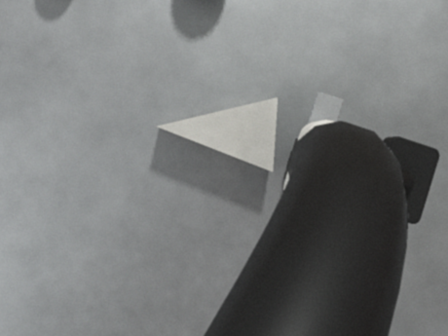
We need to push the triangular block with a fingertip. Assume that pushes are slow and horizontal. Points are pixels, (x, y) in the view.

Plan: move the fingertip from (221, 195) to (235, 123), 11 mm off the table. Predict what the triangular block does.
It slides along with almost no turn.
